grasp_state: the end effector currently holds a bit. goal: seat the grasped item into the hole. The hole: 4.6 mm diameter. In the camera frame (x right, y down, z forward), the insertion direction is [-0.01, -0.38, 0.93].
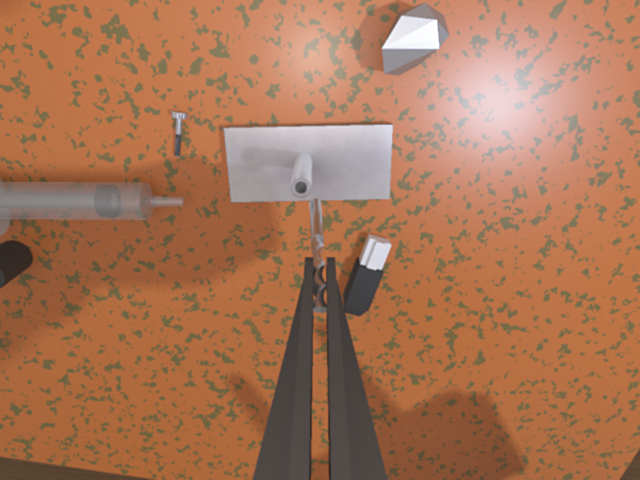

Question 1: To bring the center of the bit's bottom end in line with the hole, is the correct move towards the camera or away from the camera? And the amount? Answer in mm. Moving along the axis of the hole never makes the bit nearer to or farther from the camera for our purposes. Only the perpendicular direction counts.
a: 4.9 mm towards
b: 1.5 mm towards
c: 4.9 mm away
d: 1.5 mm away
a
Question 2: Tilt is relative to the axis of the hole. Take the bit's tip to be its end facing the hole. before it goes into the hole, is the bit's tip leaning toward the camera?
yes
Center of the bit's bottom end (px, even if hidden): (315,202)
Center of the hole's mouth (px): (301,188)
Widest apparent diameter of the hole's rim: 12 px
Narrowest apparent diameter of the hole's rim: 12 px
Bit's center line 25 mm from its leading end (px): (316,234)
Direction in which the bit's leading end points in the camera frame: [-0.03, -0.49, 0.87]
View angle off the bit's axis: 25°
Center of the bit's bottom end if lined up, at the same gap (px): (300,189)
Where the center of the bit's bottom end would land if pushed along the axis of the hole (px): (315,201)
